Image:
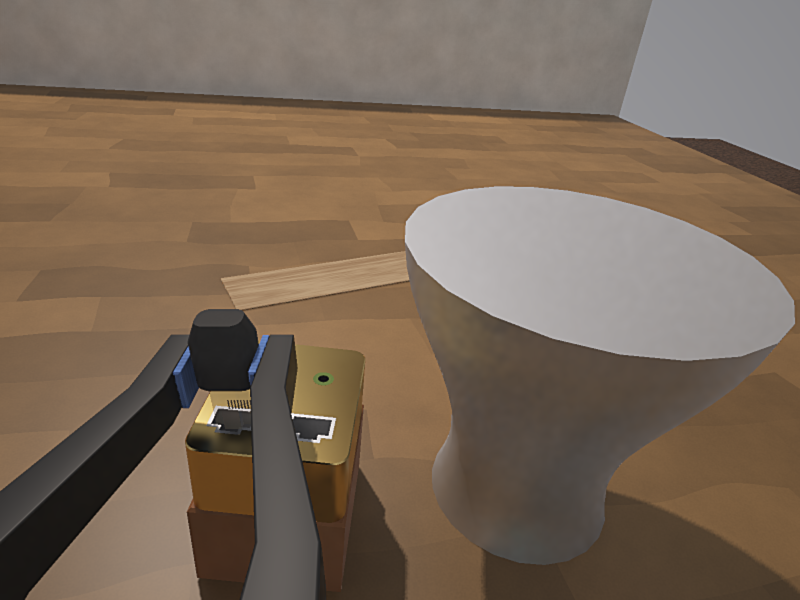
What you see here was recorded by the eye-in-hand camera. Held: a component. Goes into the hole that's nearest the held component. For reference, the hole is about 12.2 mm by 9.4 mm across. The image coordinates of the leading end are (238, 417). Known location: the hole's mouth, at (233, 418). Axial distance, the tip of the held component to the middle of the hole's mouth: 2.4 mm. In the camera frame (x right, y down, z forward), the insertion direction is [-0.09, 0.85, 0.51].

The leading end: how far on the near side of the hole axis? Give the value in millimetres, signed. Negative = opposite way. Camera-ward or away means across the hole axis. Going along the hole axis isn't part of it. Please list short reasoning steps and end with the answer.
Leading end at (238, 417), hole at (233, 418)
Gap along the axis ≈ 2.4 mm
Pushed straight in, it lands at (238, 423)
Its miss has a component of 5.7 px to the near side
Scale that way ≈ 2.19 px/mm
Offset = 5.7 / 2.19 = 2.6 mm
Answer: 2.6

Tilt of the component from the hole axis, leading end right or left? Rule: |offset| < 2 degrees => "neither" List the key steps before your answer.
Leading end at (238, 417)
30 mm back along its center line: (222, 335)
If it were straight, that would be at (232, 337)
The difference has a component of 9.6 px left
At about 3.73 px/mm, that's 9.6 / 3.73 = 2.6 mm
Its upper end leans asin(2.6 / 30) = 5° that way, so its leading end points right
Answer: right

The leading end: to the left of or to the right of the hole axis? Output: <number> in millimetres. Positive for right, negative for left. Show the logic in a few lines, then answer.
Leading end at (238, 417), hole at (233, 418)
Gap along the axis ≈ 2.4 mm
Pushed straight in, it lands at (238, 423)
Its miss has a component of 4.4 px right
Scale that way ≈ 3.36 px/mm
Offset = 4.4 / 3.36 = 1.3 mm
Answer: 1.3

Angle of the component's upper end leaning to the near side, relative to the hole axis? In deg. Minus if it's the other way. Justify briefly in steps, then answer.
If it were straight, the component would be seen about 48° from end-on
It's seen about 50° from end-on
Its upper end leans 50 - 48 = 2° to the far side, so its leading end points to the near side
Answer: -2

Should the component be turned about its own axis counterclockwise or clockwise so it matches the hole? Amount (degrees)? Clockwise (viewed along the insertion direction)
3 degrees clockwise
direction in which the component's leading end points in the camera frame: [0.00, 0.86, 0.50]
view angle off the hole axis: 48 degrees
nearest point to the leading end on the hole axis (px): (233, 412)
